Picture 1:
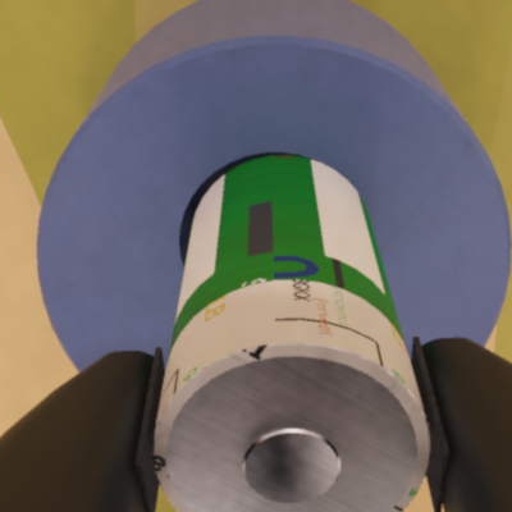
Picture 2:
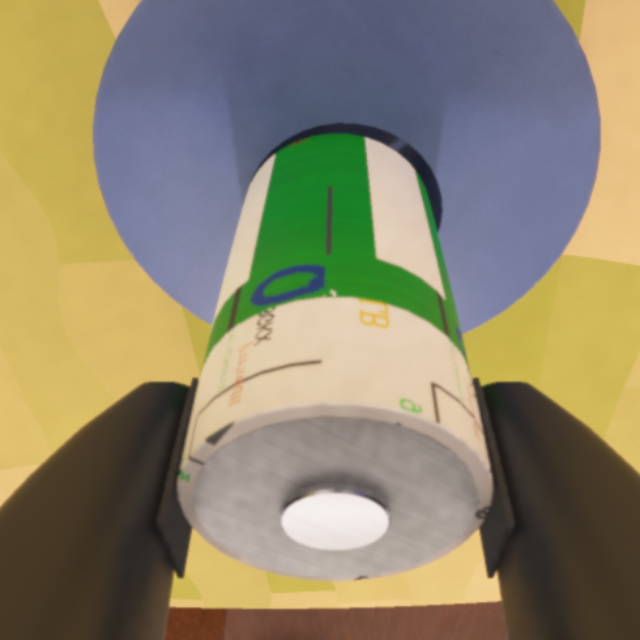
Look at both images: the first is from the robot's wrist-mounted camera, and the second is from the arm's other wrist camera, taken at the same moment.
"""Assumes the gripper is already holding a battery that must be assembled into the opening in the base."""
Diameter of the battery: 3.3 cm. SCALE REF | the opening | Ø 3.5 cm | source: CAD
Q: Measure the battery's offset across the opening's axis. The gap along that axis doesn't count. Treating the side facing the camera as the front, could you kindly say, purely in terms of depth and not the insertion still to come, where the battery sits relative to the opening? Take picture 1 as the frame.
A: In front of it
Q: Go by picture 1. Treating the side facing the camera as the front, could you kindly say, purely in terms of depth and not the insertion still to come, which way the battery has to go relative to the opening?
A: Toward the back
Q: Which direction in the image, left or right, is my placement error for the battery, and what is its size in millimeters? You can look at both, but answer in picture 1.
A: Right, 1 mm
